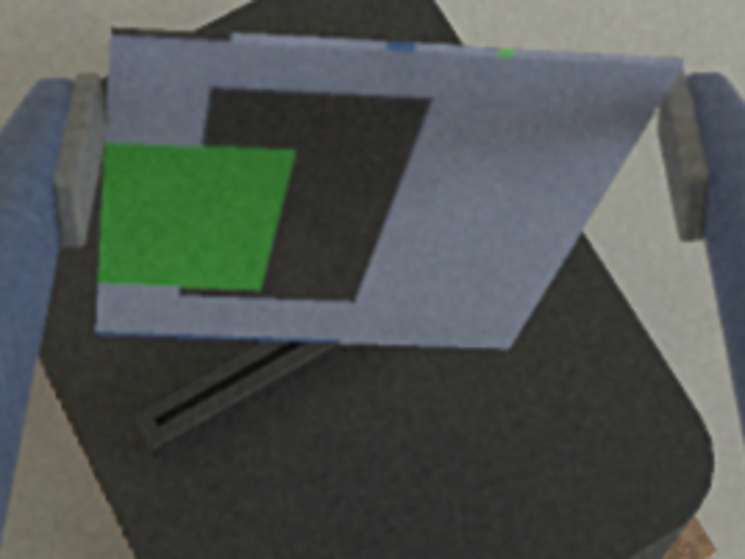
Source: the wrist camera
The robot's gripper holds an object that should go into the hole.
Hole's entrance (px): [332, 322]
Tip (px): [305, 338]
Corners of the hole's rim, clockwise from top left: [160, 414], [492, 226], [497, 234], [164, 423]
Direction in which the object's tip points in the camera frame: [-0.14, 0.53, 0.84]
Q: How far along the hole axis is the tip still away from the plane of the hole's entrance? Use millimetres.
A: Hard to tell when looking along the axis: roughly 7 to 36 mm. A look from the side would settle it.
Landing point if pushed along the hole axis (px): [309, 363]
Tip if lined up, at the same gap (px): [329, 296]
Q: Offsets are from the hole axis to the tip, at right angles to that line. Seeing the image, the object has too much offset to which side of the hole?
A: The left
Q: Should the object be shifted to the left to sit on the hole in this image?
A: No
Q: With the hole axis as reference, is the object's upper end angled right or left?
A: Right
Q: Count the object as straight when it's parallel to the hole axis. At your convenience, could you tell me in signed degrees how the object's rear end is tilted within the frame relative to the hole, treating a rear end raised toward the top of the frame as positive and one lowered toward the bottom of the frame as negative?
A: +4°
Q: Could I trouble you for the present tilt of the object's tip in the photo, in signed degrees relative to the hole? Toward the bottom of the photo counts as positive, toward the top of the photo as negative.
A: +4°
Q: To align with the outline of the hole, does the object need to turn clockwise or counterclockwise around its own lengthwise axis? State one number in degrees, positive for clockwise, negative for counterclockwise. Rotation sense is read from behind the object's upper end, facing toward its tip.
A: -29
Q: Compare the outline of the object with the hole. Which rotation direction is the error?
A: Clockwise
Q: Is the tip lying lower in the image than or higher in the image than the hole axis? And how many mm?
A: 6 mm lower
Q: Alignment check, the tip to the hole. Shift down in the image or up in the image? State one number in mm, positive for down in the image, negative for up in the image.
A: -6
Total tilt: 9°
